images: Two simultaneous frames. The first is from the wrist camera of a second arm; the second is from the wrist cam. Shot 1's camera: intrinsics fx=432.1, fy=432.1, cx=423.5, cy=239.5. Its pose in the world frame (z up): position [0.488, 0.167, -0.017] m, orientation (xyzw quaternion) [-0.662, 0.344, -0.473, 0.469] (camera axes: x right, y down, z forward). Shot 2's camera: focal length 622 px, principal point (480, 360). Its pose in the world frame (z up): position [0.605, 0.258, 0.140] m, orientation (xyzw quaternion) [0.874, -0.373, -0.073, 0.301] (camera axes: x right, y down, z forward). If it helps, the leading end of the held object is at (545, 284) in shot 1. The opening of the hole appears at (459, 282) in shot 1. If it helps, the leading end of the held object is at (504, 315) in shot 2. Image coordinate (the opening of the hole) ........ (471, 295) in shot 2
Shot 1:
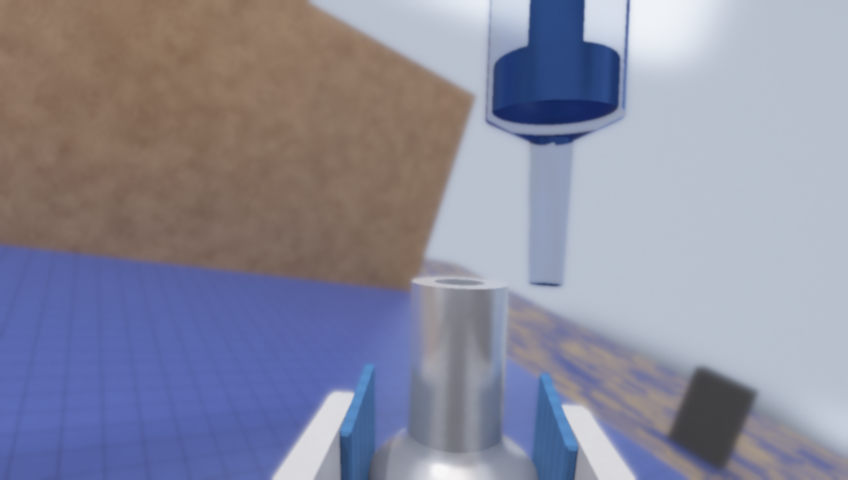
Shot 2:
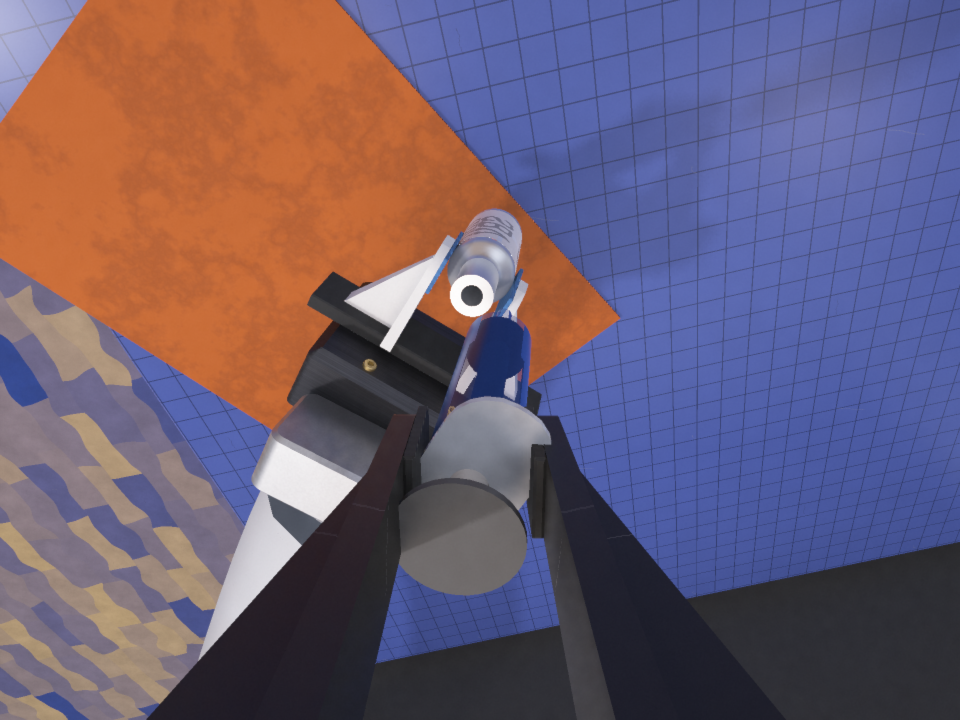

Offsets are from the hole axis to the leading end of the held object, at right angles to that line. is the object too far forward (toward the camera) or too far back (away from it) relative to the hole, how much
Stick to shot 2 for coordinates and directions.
too far back, 3.2 mm
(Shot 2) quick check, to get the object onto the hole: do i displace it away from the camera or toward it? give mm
toward the camera, 3.2 mm
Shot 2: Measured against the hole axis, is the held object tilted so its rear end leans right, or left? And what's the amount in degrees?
0.0 deg
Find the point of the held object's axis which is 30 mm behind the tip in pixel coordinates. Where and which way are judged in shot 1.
(554, 66)
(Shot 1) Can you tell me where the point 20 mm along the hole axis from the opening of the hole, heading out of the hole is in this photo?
(464, 138)
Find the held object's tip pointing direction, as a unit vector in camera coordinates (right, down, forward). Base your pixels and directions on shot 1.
[-0.03, 1.00, 0.02]
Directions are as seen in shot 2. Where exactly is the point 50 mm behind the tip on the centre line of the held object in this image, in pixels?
(489, 385)
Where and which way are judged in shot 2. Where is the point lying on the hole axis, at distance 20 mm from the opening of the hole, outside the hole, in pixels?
(463, 317)
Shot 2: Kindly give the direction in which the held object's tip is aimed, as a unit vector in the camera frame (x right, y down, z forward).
[0.11, -0.40, 0.91]
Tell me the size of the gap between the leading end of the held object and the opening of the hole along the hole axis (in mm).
0.2 mm
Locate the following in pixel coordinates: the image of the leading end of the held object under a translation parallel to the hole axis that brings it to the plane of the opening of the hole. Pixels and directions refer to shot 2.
(504, 315)
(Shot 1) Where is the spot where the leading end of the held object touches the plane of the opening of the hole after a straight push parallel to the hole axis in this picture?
(545, 285)
